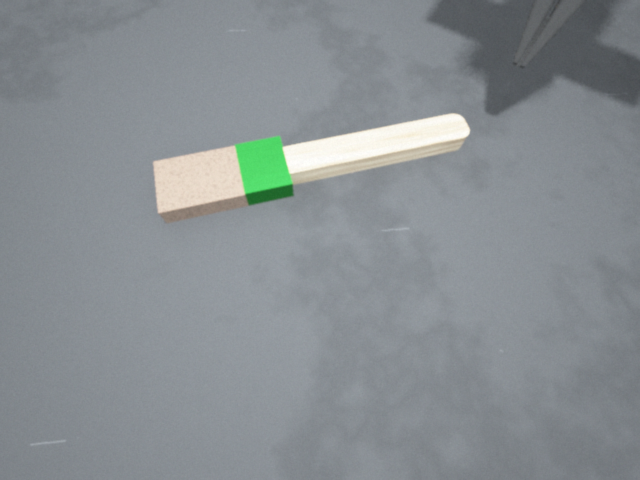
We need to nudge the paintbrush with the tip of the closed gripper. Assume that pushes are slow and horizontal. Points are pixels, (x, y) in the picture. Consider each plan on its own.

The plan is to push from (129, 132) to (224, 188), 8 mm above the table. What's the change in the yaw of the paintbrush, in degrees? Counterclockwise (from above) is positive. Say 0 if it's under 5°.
16

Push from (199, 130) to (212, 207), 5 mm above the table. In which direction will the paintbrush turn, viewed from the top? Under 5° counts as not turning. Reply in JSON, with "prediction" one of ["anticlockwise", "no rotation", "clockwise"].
{"prediction": "anticlockwise"}

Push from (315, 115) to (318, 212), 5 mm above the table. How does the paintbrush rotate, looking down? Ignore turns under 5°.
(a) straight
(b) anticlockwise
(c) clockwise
c

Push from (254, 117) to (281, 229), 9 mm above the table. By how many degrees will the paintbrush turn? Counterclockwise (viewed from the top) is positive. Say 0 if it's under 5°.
35

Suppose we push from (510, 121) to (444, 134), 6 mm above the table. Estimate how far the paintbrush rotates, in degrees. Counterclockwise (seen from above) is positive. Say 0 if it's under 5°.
0

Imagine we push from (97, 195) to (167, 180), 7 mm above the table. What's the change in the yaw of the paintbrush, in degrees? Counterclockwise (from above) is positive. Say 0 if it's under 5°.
0
